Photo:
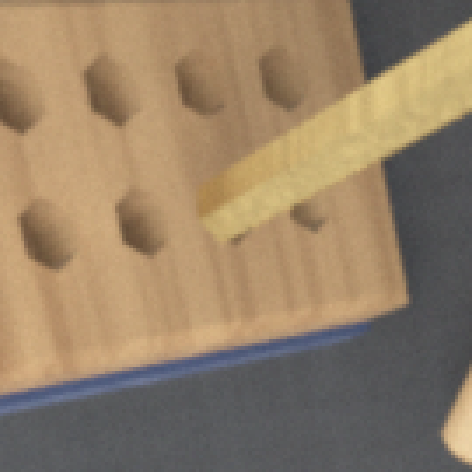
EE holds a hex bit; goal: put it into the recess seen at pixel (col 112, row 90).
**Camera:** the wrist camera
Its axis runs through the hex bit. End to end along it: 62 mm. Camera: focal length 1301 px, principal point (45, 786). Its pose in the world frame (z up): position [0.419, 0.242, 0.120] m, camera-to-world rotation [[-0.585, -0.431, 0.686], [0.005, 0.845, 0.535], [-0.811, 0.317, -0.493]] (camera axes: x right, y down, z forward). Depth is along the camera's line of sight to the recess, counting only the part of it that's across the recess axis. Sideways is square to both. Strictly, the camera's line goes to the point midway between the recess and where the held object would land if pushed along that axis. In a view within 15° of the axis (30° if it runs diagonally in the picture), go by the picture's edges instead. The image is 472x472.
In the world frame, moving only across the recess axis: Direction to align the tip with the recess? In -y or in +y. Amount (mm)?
12.6 mm -y
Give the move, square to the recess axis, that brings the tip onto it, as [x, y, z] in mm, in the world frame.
[6.0, -12.6, 1.2]
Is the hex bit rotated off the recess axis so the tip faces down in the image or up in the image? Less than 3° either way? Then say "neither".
neither
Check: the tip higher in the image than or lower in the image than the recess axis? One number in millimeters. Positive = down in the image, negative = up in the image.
+13.5
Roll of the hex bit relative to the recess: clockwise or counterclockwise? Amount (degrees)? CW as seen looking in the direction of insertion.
18° clockwise
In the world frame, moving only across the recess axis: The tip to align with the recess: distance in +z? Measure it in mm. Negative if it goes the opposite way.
+1.2
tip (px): (217, 211)
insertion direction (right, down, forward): [-0.53, -0.03, 0.85]
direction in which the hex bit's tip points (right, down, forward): [-0.54, 0.00, 0.84]
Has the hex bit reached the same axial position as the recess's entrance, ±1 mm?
no
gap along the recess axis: 8.8 mm
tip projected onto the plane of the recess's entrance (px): (158, 244)
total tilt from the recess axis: 2°
